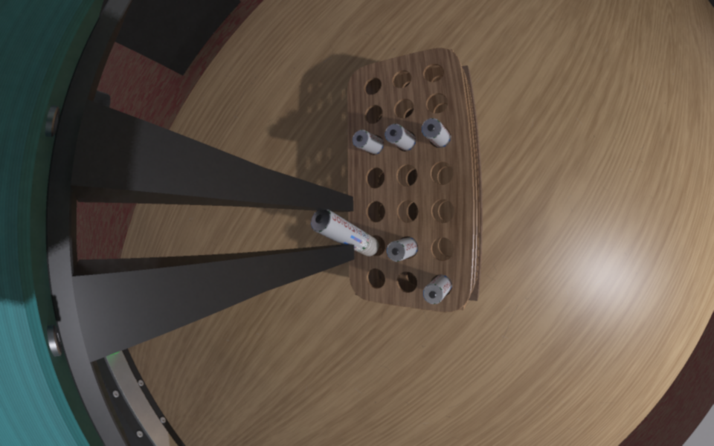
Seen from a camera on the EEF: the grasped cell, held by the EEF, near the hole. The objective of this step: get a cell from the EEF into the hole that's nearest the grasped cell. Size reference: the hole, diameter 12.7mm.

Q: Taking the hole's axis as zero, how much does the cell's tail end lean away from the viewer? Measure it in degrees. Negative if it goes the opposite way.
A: -6
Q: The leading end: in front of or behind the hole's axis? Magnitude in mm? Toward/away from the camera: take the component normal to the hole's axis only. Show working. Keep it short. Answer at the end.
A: Leading end at [370, 246], hole at [375, 245]
Gap along the axis ≈ 13.1 mm
Pushed straight in, it lands at [381, 244]
Its miss has a component of 5.4 px toward the viewer
Scale that way ≈ 1.5 px/mm
Offset = 5.4 / 1.5 = 3.6 mm
Final answer: in front, 3.6 mm
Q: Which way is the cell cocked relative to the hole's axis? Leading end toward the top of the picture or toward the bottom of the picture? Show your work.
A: Leading end at [370, 246]
30 mm back along its center line: [339, 230]
If it were straight, that would be at [337, 254]
The difference has a component of 23.4 px toward the top of the picture
At about 2.24 px/mm, that's 23.4 / 2.24 = 10.4 mm
Its tail end leans asin(10.4 / 30) = 20° that way, so its leading end points toward the bottom of the picture
Final answer: down
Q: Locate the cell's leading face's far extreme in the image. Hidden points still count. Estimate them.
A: [361, 248]
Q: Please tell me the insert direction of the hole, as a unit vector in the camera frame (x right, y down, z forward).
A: [0.53, -0.04, 0.85]
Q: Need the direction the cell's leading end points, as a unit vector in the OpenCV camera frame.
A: [0.50, 0.32, 0.80]
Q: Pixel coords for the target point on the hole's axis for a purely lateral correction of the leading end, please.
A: [364, 248]
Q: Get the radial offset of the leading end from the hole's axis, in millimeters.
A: 3.6 mm
